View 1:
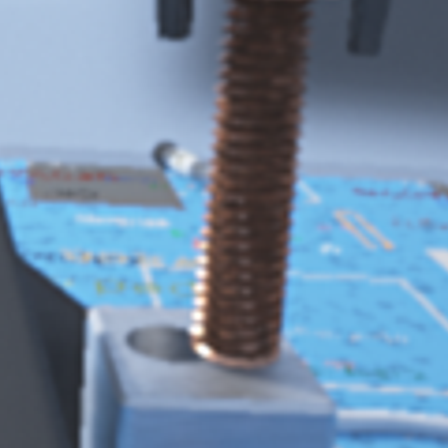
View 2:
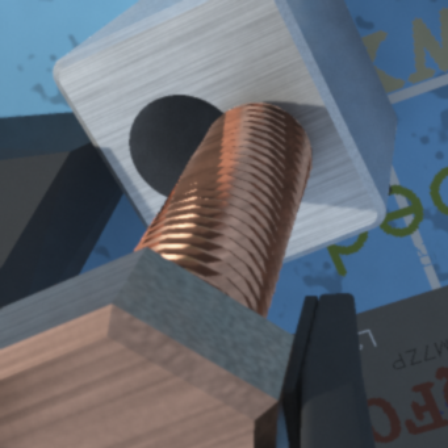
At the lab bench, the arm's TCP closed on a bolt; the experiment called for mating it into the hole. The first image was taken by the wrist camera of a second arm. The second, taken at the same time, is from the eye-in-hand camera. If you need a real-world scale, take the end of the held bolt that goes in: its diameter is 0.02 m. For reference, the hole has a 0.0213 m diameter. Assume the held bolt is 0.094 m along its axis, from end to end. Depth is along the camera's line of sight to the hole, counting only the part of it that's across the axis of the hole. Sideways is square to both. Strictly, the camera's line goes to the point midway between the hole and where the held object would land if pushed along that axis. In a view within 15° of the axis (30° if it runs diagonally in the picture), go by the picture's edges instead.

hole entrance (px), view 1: (171, 343)
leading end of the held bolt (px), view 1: (235, 350)
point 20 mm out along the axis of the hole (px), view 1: (177, 257)
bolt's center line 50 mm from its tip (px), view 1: (257, 127)
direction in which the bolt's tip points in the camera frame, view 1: [-0.06, 0.99, 0.14]
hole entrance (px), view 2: (186, 150)
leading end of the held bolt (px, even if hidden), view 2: (260, 152)
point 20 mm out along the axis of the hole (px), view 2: (158, 190)
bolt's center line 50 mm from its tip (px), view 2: (205, 272)
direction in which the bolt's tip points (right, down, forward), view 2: [0.01, -0.49, 0.87]
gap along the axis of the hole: 1 mm
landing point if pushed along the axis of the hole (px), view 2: (261, 149)
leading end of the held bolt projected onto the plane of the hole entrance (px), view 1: (235, 355)

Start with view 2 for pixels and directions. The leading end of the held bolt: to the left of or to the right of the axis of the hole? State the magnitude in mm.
right, 12 mm

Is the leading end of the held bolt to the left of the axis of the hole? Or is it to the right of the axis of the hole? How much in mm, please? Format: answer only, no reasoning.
right, 12 mm

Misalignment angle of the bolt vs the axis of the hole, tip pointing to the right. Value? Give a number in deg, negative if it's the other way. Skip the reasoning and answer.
-0.4

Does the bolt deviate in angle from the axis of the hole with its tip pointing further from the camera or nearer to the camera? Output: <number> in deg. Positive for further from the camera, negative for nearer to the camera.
0.6

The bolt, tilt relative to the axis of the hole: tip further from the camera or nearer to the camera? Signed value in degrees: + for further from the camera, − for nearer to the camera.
0.6

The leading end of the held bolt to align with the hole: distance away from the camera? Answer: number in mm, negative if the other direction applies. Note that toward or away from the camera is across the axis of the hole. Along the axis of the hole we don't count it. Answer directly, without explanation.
8

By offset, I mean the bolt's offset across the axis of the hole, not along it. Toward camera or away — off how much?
8 mm toward the camera.
